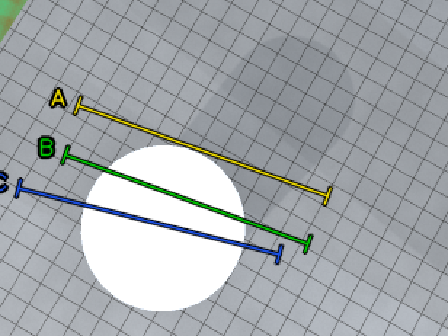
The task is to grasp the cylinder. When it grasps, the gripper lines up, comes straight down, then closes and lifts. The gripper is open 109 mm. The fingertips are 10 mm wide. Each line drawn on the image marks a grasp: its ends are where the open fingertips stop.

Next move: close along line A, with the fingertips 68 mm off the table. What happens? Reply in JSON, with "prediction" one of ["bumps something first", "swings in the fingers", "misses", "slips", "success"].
{"prediction": "slips"}
